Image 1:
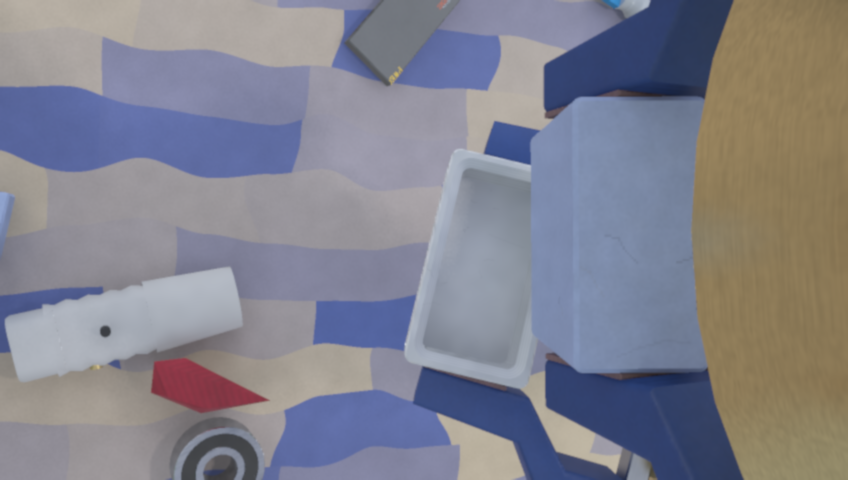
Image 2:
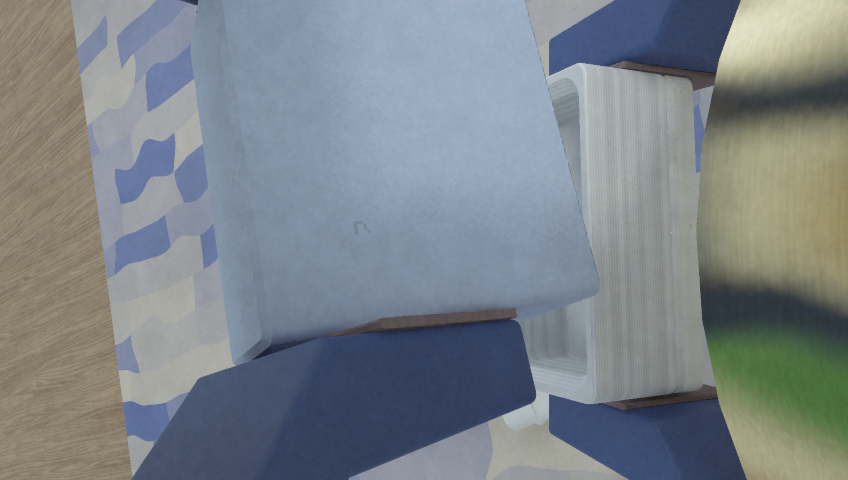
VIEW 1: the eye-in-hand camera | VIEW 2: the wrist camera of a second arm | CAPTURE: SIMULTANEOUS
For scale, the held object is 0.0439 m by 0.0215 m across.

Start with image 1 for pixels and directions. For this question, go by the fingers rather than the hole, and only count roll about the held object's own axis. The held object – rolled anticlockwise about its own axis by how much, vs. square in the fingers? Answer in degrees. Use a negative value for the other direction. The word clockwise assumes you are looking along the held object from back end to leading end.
0
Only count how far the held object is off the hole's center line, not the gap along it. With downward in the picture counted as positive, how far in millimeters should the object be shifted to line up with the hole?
+6.1 mm
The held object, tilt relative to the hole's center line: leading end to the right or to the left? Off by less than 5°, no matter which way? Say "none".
none
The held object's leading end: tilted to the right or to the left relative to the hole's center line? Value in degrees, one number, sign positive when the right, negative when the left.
1
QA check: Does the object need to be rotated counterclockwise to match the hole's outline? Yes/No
No
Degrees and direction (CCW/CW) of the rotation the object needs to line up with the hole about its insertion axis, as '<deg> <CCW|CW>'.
14 CW
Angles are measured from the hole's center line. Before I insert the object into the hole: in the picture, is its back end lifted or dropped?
Dropped
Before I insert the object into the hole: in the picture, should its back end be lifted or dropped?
Lifted
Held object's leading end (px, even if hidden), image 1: (579, 236)
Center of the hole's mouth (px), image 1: (489, 266)
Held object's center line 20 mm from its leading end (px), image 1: (605, 235)
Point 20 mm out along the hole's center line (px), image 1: (502, 262)
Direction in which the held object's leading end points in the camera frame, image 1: [-0.01, 0.00, 1.00]
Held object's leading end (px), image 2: (518, 157)
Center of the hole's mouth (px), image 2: (532, 236)
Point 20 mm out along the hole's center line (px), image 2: (426, 235)
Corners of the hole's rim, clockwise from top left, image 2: (494, 119), (570, 88), (579, 379), (500, 362)
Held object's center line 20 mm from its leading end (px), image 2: (387, 162)
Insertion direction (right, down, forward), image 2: [0.90, 0.00, 0.43]
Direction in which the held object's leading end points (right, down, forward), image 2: [0.90, -0.09, 0.43]
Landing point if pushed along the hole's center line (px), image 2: (592, 162)
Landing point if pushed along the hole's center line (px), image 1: (565, 241)
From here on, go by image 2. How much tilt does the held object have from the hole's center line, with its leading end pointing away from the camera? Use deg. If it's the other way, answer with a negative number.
1
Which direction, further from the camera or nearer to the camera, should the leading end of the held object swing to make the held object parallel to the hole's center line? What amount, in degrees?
1° nearer
